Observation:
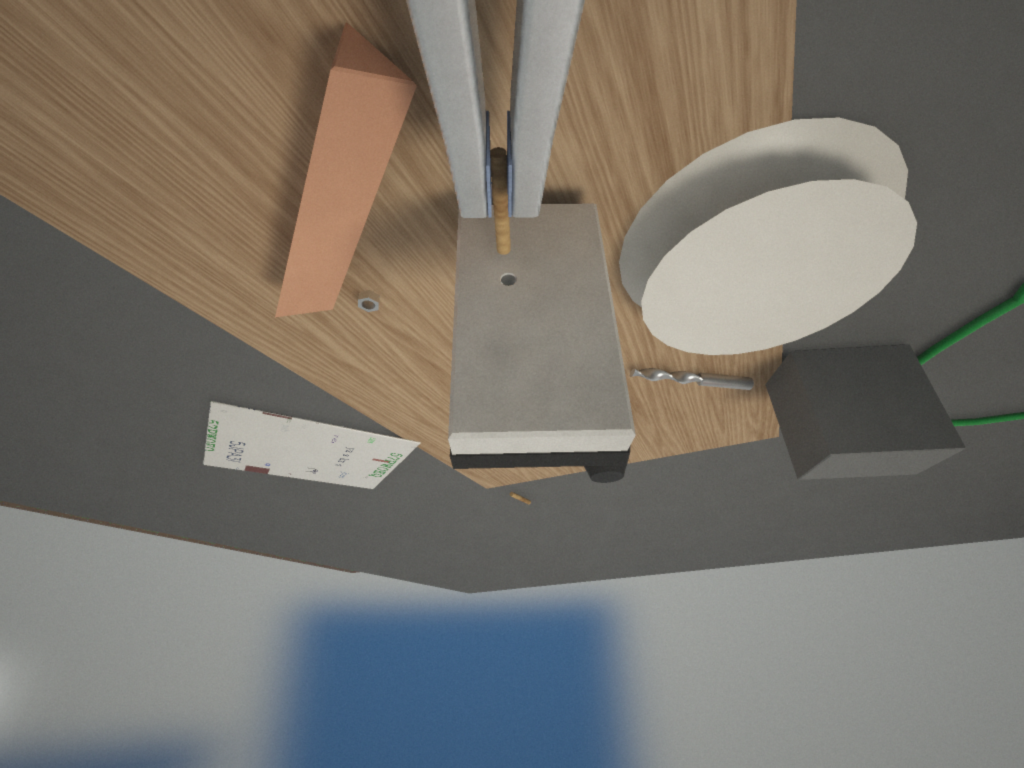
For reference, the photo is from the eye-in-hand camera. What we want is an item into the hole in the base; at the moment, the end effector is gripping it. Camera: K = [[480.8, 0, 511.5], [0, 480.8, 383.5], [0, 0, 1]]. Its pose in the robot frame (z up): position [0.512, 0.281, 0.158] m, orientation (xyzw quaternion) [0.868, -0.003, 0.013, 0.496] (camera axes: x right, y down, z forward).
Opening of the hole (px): [508, 279]
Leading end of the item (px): [503, 249]
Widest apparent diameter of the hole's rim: 15 px
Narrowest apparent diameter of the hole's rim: 11 px
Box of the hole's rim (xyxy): [501, 273, 515, 284]
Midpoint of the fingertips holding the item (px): [499, 190]
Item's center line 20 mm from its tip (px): [500, 201]
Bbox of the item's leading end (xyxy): [496, 244, 510, 254]
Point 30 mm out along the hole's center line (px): [508, 203]
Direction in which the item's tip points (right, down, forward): [0.03, 0.49, 0.87]
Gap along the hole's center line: 2 mm
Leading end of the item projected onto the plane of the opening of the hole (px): [503, 253]

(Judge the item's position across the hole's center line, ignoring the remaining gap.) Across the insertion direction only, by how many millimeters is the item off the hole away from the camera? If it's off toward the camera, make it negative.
+12 mm

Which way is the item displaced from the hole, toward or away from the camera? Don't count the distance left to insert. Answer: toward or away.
away

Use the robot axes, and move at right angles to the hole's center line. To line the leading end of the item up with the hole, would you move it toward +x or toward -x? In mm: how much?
1 mm +x

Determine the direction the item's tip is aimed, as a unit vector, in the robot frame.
[0.04, -1.00, -0.02]

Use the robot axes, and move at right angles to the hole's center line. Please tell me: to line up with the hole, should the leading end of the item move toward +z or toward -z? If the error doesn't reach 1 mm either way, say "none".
+z

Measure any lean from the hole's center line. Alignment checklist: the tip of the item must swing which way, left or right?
left

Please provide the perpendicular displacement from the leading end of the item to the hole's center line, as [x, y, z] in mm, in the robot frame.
[1.4, 0.0, 12.0]
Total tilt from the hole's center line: 2°
